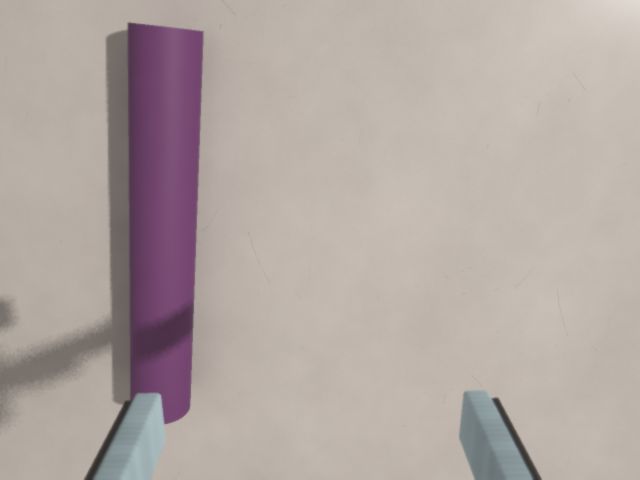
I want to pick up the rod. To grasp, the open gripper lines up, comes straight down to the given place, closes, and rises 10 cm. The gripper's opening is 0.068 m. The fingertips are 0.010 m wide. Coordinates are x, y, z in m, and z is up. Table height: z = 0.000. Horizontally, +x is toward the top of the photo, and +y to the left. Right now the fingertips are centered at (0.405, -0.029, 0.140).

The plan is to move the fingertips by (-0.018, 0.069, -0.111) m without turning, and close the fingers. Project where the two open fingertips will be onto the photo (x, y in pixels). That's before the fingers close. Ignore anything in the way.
(72, 289) and (231, 288)

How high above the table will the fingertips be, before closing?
0.028 m

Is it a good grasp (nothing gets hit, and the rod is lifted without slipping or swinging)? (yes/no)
no

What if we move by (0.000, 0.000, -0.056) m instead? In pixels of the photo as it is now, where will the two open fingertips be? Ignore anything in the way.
(207, 306) and (416, 305)
